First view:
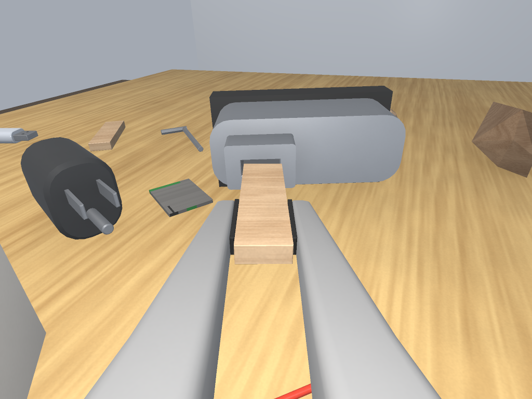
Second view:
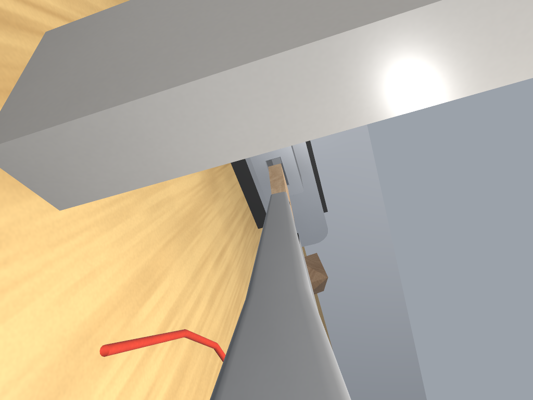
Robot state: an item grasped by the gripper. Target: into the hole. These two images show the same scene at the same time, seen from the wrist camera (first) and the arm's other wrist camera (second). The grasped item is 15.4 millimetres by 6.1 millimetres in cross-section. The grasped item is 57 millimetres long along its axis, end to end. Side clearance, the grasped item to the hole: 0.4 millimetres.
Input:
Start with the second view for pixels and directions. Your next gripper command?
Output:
Twist the item 2° counterclockwise, as seen from its tail end. Shift the item 0.0009 m towards the camera. Then push it straight in.
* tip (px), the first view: (262, 170)
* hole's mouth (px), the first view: (260, 167)
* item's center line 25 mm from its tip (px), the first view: (263, 198)
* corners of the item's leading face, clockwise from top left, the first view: (243, 163), (281, 163), (281, 177), (244, 177)
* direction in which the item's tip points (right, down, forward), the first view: [-0.01, -0.46, 0.89]
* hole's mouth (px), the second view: (277, 173)
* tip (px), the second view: (278, 178)
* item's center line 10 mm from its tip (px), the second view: (280, 189)
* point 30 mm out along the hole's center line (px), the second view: (281, 211)
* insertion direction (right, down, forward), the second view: [-0.02, -0.58, 0.81]
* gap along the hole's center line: 0.0030 m
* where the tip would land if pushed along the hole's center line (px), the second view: (278, 175)
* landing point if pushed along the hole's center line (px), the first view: (262, 167)
